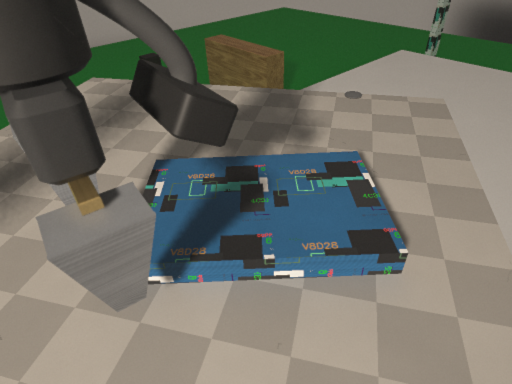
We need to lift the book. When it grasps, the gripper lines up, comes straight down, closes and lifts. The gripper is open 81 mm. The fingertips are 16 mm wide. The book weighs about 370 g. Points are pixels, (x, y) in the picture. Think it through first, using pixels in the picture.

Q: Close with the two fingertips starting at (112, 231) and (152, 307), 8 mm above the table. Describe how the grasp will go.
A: Way in: clear.
The fingers overlap it by 12 mm from their tips.
They meet a corner or a slope.
That's too steep for friction to hold.
Answer: It slips out as the fingers close.
